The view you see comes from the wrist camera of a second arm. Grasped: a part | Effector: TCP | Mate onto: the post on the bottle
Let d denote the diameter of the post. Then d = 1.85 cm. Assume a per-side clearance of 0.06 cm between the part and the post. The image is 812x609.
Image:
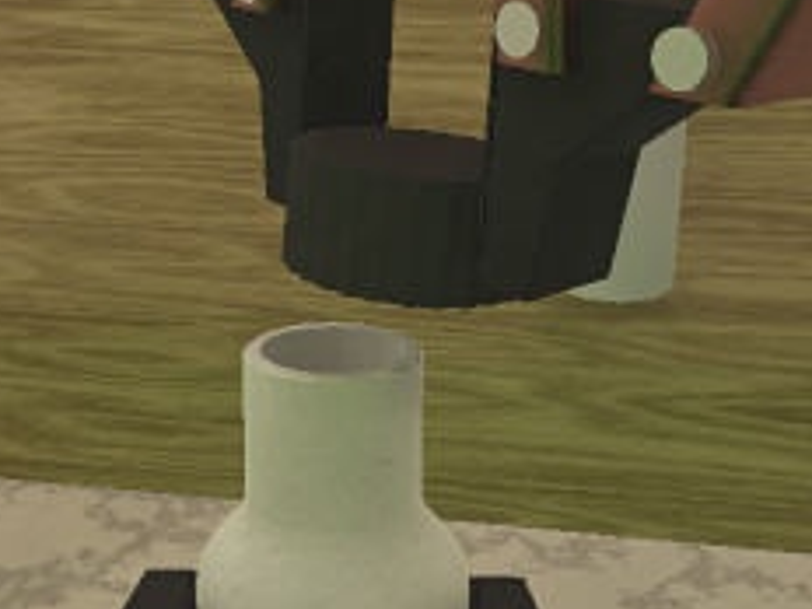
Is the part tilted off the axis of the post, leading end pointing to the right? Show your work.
Leading end at (407, 266)
10 mm back along its center line: (417, 168)
If it were straight, that would be at (408, 167)
The difference has a component of 9.1 px to the right
At about 10.22 px/mm, that's 9.1 / 10.22 = 0.9 mm
Its back end leans asin(0.9 / 10) = 5° that way, so its leading end points to the left
Final answer: no
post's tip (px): (333, 348)
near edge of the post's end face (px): (330, 379)
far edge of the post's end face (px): (335, 321)
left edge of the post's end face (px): (244, 347)
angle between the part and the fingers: 3°
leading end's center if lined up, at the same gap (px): (333, 259)
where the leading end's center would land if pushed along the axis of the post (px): (406, 356)
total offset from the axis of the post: 7.9 mm
